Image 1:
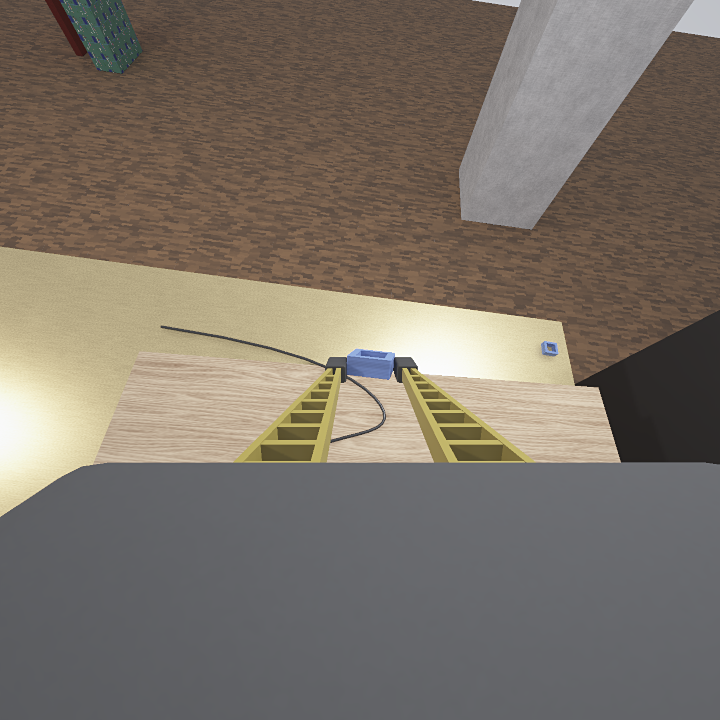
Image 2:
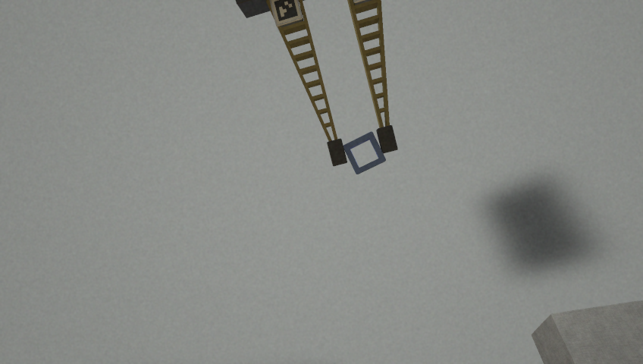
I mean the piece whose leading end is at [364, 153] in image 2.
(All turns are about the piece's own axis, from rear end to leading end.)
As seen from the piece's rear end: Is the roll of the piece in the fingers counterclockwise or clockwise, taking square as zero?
Clockwise
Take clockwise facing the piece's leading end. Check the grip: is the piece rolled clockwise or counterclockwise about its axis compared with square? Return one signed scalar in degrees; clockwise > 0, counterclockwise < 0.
-11
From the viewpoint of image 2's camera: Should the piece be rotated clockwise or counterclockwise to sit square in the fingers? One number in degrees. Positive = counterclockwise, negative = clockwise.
-11
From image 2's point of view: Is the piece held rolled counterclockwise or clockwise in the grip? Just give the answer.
Counterclockwise
